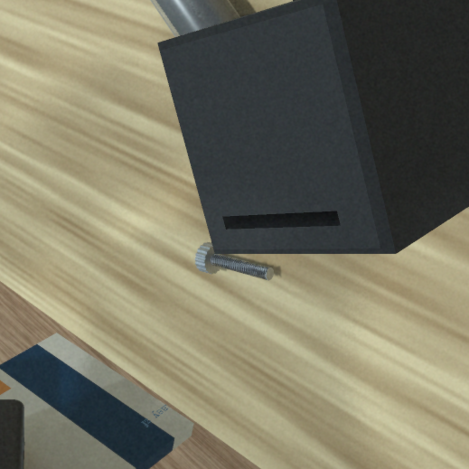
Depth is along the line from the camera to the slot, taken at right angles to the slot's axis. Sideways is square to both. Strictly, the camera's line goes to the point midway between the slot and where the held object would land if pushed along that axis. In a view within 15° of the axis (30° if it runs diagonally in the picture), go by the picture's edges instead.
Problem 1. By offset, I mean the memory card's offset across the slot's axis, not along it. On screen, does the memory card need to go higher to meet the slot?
Yes
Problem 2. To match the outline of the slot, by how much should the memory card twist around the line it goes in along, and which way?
Anticlockwise, 29°.
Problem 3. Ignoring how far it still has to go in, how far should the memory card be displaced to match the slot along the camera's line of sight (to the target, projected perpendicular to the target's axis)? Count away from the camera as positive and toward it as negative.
+3.9 mm
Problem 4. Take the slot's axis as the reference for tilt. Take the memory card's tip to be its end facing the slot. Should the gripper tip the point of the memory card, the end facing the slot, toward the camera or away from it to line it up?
Toward the camera
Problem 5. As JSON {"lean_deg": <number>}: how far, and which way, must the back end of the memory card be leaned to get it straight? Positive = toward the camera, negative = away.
{"lean_deg": -6}
